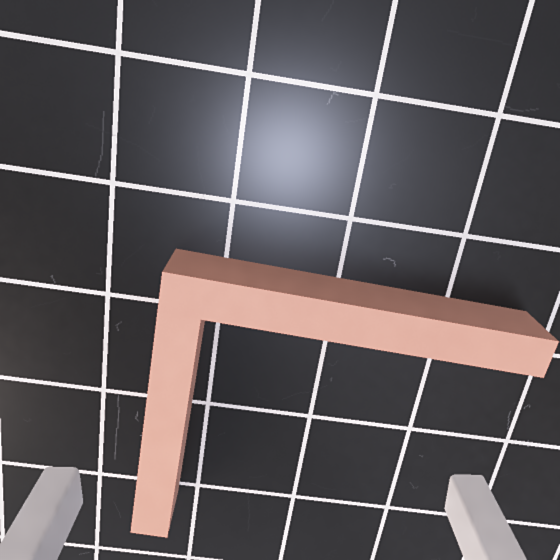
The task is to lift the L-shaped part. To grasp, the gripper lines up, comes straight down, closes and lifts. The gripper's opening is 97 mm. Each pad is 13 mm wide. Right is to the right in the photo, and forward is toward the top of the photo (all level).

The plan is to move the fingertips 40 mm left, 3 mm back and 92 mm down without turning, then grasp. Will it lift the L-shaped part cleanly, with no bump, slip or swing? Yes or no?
Yes
